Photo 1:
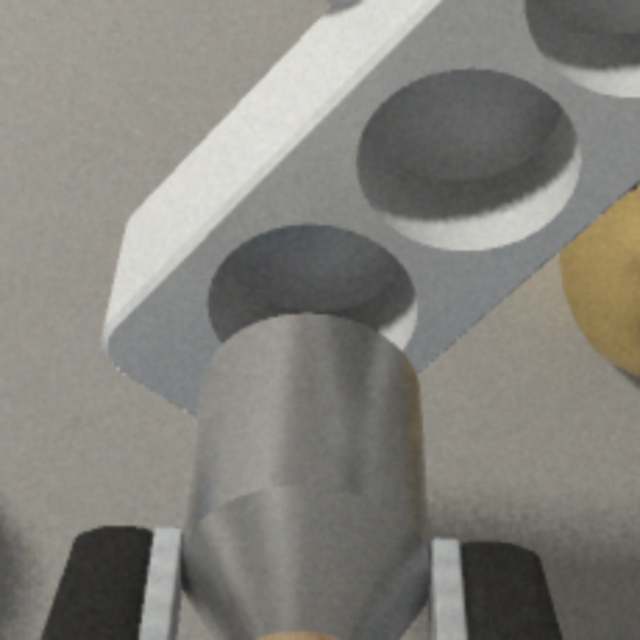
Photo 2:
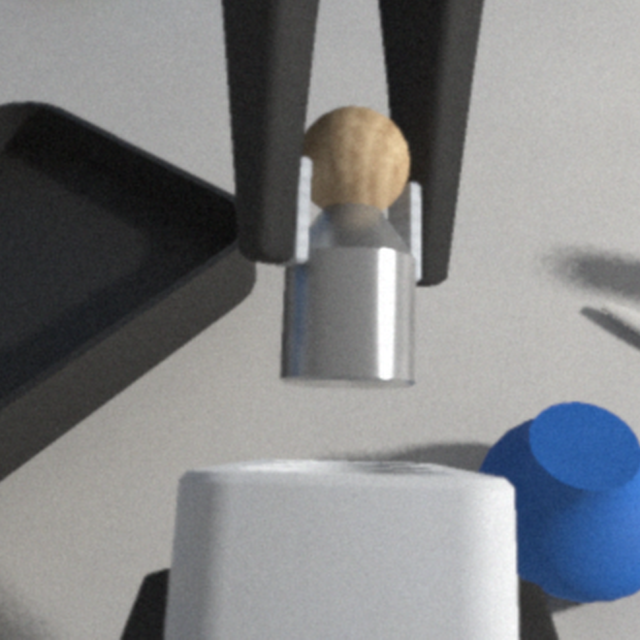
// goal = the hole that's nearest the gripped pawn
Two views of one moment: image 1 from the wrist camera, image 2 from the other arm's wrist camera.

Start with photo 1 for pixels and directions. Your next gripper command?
It's lined up and straight, so slide it straight in.
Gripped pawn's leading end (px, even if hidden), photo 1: [310, 393]
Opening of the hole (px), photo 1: [312, 307]
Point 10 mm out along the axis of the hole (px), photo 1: [309, 390]
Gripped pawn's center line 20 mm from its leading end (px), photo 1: [304, 604]
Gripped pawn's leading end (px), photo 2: [347, 384]
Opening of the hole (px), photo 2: [346, 462]
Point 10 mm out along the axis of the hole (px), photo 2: [348, 386]
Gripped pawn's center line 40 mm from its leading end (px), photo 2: [353, 117]
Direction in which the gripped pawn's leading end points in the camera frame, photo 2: [-0.02, 0.93, -0.37]
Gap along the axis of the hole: 10.2 mm
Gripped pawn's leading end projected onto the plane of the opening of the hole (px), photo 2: [345, 462]
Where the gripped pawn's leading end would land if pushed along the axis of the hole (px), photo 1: [313, 308]

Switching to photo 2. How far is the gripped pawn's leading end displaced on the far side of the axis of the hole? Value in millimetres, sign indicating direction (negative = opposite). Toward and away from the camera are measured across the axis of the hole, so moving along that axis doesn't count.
0.0
